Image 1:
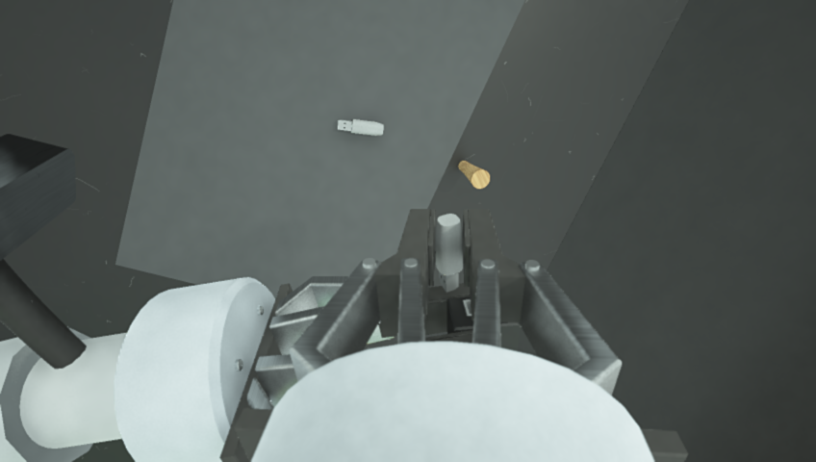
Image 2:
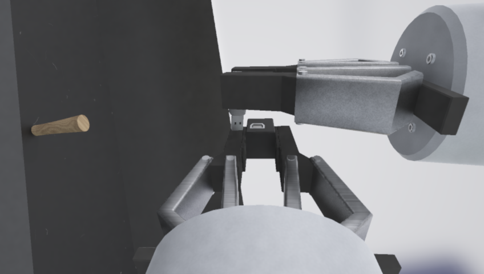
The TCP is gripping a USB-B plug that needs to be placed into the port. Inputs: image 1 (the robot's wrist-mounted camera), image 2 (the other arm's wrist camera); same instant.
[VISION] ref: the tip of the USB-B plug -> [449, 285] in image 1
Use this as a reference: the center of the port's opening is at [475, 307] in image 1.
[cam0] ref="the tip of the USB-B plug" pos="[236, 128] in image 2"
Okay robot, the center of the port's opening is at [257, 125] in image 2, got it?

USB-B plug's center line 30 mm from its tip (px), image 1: [449, 237]
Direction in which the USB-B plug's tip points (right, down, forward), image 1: [0.07, 0.81, 0.58]
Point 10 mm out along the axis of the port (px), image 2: [257, 113]
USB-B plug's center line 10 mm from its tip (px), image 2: [237, 115]
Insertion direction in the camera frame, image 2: [0.04, 0.92, 0.40]
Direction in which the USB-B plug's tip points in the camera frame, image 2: [-0.06, 0.90, 0.43]
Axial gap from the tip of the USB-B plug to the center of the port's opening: 2.0 mm
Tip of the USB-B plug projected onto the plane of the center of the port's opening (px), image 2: [236, 131]
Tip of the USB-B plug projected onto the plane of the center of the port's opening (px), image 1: [449, 288]
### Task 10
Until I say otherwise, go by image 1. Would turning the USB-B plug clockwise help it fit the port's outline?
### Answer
Yes.
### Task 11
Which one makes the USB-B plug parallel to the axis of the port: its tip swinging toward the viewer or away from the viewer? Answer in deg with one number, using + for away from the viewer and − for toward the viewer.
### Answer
-6
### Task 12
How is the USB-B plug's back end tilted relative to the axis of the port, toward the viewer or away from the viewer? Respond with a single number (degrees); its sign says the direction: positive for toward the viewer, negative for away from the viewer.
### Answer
+6
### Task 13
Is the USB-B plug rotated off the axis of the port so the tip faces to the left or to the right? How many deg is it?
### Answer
0 degrees
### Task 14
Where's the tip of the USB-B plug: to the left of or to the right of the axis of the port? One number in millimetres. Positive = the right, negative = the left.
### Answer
-13.0
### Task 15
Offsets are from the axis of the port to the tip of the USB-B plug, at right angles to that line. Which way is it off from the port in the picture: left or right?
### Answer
Left
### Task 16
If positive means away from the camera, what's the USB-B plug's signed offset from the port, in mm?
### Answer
+12.8 mm
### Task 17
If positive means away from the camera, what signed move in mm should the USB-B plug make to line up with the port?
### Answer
-12.8 mm
